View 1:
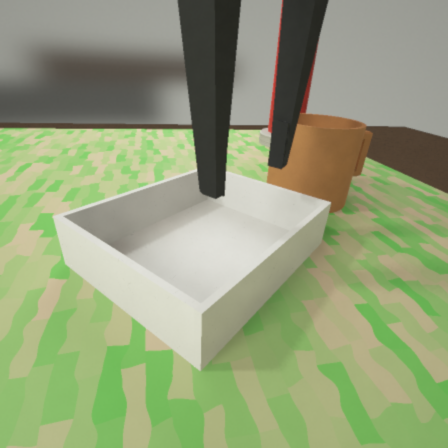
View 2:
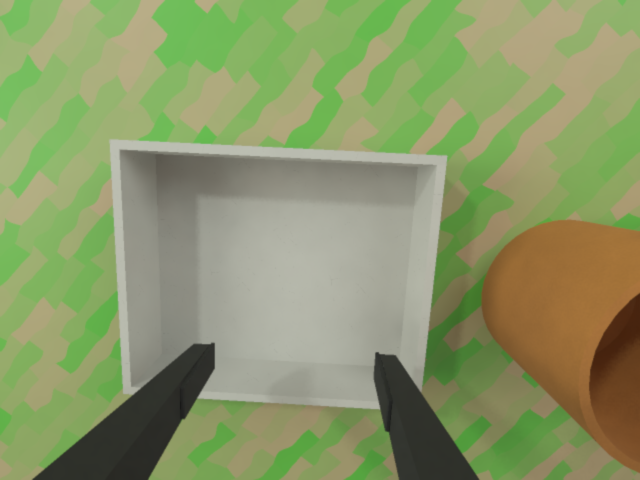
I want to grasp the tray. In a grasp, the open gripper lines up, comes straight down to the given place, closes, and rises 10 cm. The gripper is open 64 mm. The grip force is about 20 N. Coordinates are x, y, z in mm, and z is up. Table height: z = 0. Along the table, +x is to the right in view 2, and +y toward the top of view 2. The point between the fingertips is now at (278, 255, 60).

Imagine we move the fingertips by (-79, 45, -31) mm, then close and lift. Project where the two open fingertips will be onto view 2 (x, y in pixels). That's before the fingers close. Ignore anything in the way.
(64, 231) and (199, 238)

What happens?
It's held firmly, and lifts cleanly.

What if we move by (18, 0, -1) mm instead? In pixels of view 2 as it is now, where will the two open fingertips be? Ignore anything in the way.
(260, 354) and (419, 363)

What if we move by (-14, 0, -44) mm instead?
(214, 313) and (336, 320)
